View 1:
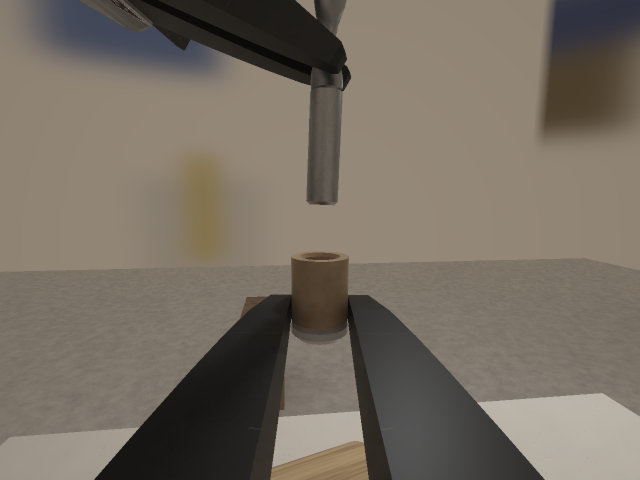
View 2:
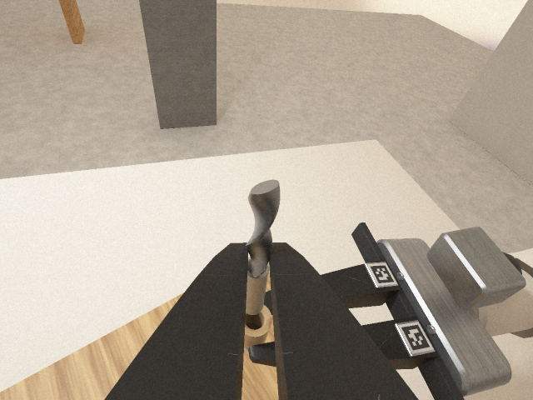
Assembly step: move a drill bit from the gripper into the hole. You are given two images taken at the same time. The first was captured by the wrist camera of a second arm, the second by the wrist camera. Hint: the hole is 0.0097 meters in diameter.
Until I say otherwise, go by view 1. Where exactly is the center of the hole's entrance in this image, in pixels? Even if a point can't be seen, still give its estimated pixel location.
x=320, y=256
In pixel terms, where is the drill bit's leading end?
x=321, y=204
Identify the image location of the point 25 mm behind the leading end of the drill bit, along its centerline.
x=325, y=116
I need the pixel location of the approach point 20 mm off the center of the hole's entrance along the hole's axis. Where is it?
x=320, y=186
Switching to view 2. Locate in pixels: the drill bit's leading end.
x=252, y=305
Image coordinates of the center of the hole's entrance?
x=254, y=318
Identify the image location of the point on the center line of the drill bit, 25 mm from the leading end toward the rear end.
x=255, y=276
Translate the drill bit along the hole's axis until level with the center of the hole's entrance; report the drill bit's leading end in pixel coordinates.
x=250, y=318
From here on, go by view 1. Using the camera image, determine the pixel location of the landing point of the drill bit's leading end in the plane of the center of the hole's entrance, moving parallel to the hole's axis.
x=321, y=254
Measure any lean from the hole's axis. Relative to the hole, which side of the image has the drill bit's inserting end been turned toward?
Left
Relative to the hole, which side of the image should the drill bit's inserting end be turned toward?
Right
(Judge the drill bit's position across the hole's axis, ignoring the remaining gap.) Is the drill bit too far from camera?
Yes
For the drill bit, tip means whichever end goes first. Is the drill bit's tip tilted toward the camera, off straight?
Yes.
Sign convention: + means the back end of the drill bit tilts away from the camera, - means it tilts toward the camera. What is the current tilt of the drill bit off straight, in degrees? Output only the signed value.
+2
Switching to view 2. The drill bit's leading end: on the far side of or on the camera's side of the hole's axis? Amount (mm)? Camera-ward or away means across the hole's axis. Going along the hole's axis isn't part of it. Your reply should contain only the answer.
0.5 mm to the camera's side
